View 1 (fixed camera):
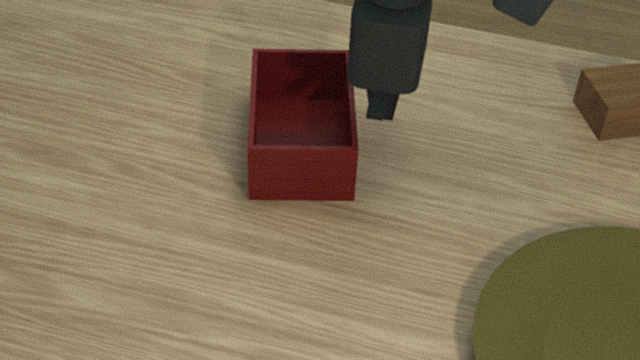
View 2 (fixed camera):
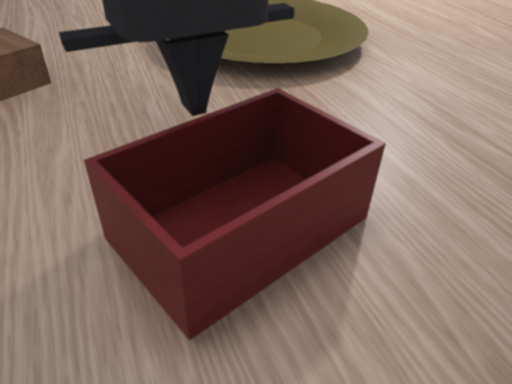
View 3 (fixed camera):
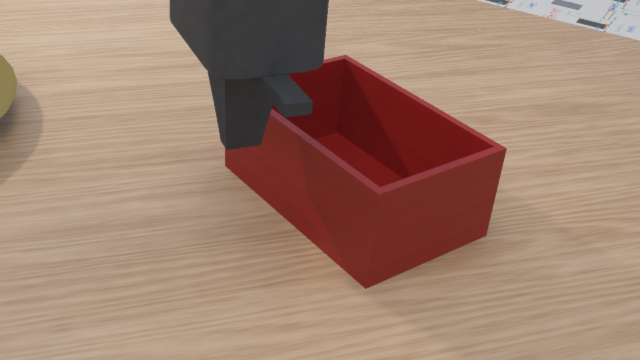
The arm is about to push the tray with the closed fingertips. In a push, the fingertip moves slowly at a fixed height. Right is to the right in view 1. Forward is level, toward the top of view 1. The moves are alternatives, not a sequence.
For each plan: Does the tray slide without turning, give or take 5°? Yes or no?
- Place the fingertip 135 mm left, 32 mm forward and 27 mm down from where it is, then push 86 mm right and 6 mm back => No
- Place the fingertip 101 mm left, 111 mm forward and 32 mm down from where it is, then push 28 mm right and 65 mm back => Yes
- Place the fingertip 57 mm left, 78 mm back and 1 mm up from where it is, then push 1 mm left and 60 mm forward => Yes
